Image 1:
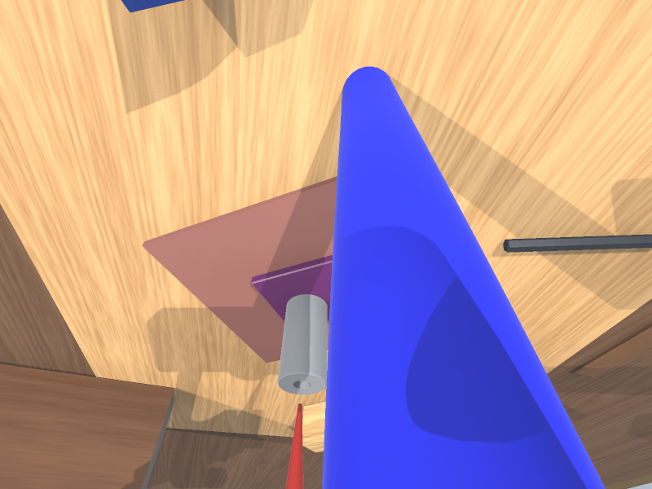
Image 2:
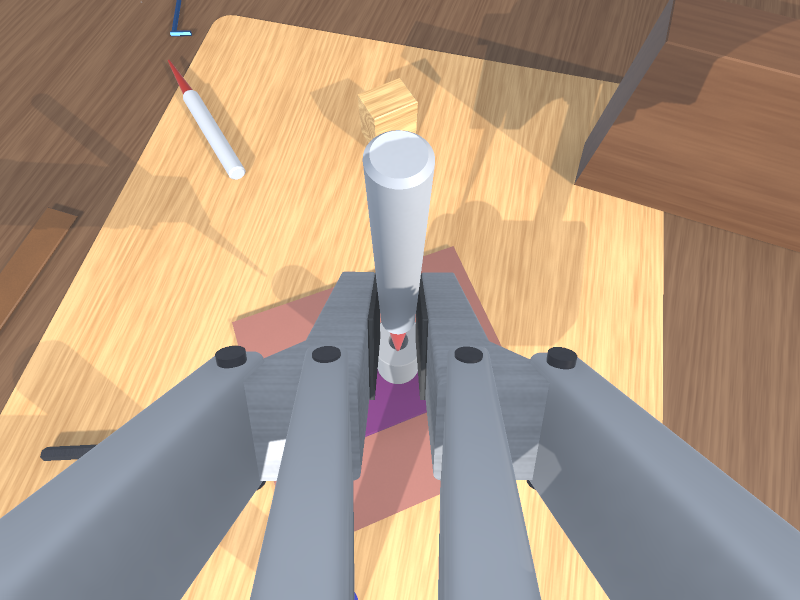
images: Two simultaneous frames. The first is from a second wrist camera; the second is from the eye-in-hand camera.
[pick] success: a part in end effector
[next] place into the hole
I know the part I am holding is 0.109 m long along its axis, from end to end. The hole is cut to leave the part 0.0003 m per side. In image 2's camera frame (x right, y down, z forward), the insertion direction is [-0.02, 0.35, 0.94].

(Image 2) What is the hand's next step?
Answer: Move the part 7 mm toward the top of the picture. Then slide it straight in.

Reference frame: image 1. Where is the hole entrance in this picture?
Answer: (302, 384)

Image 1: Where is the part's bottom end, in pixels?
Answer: (300, 404)

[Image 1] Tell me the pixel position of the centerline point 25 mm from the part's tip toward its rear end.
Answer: (295, 476)

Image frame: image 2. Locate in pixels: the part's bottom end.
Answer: (397, 349)

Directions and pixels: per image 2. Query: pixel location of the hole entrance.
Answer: (398, 340)

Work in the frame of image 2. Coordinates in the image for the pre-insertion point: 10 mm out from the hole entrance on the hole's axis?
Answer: (398, 333)

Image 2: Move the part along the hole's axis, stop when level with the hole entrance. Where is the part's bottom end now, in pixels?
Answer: (397, 356)

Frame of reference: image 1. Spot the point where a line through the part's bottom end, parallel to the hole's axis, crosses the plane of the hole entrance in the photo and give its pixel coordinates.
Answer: (301, 377)

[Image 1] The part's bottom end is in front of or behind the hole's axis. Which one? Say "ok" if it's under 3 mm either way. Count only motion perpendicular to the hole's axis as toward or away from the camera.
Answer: in front
